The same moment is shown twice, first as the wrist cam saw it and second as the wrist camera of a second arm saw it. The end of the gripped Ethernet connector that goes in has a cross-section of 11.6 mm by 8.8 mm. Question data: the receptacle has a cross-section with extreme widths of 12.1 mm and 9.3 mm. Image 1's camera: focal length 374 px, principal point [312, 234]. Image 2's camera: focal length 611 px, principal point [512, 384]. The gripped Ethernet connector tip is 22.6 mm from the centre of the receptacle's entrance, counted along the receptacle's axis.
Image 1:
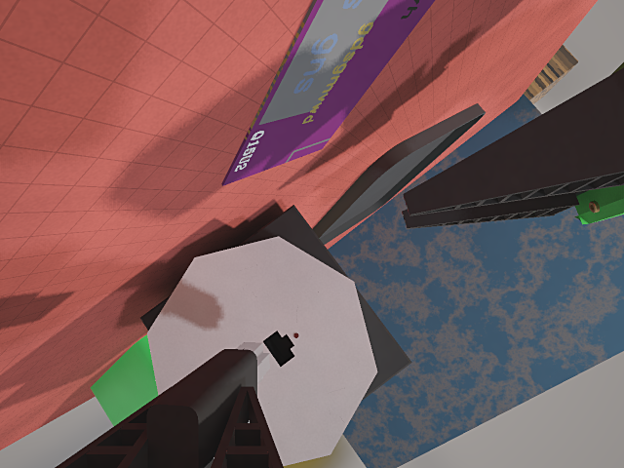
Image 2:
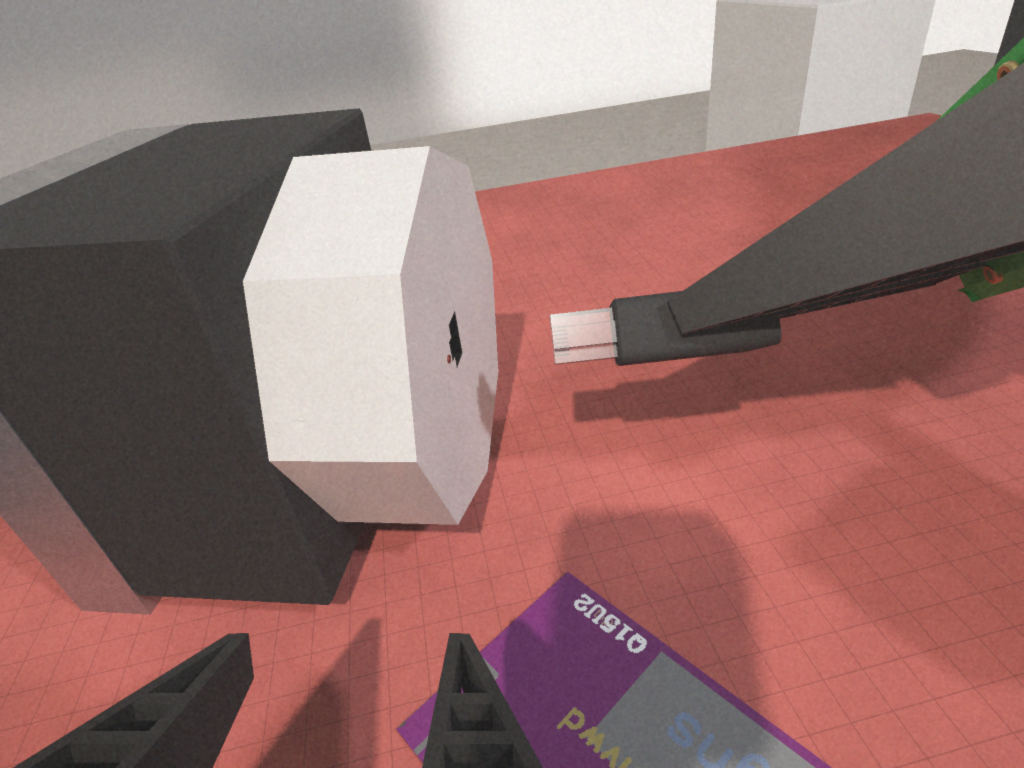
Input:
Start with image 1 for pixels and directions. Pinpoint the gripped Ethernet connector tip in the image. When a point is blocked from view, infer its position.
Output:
[253, 359]

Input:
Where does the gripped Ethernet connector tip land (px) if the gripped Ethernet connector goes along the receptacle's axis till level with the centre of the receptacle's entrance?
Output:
[265, 347]

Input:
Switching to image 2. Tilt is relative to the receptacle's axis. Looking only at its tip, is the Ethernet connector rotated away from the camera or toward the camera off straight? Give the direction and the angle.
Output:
Toward the camera, 7°

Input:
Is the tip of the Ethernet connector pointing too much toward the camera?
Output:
Yes

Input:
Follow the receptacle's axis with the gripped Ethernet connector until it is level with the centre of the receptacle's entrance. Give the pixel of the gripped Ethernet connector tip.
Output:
[461, 342]

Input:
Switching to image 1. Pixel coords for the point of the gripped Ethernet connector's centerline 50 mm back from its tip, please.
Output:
[176, 436]

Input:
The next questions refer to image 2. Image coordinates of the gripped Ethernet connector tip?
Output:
[552, 340]

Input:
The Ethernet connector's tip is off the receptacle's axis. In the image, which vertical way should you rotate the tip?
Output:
Up

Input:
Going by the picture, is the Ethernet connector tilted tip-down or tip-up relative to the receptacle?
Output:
tip-down

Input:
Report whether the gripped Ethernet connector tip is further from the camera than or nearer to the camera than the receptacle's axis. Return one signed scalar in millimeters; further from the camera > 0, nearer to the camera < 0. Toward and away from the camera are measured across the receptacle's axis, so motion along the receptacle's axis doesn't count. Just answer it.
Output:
5.1

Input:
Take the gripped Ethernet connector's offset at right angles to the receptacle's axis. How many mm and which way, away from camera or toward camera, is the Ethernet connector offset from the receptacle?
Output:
5.1 mm away from the camera.

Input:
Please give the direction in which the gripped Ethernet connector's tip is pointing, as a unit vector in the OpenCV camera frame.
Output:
[-0.99, 0.11, 0.06]

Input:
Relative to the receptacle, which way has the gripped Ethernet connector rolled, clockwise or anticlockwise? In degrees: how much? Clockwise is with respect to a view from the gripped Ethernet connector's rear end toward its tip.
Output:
clockwise, 37 degrees

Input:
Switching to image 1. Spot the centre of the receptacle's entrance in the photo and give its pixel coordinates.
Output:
[278, 348]

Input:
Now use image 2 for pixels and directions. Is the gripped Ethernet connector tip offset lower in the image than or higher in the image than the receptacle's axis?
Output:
lower

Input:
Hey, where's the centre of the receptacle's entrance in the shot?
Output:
[455, 339]

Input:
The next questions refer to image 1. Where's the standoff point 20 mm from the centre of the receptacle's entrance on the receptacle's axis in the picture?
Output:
[270, 359]
